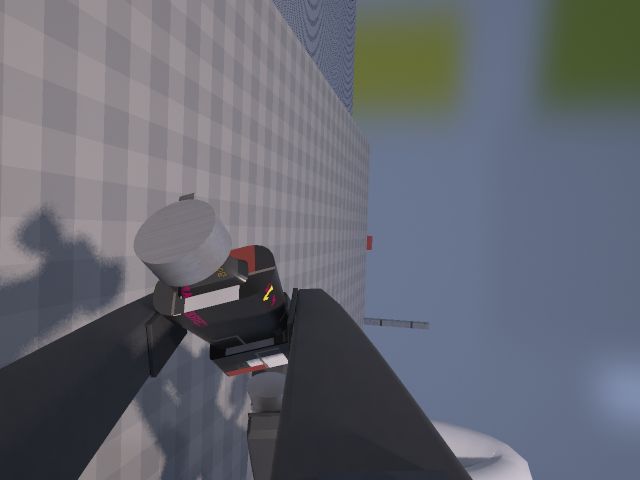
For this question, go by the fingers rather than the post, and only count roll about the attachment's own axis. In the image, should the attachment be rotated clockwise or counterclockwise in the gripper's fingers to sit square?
clockwise

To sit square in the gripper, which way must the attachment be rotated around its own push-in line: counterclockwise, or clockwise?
It must be rotated clockwise, by 5 degrees.

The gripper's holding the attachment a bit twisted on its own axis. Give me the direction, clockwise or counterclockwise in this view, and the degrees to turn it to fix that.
Clockwise, 5°

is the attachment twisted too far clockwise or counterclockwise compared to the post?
counterclockwise

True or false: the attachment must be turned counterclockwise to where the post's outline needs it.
False

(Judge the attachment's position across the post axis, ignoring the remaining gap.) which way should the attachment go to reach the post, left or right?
left

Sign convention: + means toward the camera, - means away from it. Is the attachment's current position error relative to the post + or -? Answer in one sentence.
The error is -.

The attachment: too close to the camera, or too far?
Too far

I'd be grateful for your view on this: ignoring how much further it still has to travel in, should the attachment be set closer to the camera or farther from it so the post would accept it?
closer

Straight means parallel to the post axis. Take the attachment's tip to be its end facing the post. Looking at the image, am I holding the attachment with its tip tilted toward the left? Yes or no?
No

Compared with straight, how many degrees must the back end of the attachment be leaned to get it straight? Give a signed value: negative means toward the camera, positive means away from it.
-4°

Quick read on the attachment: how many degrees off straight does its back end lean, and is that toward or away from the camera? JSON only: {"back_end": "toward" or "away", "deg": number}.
{"back_end": "away", "deg": 4}
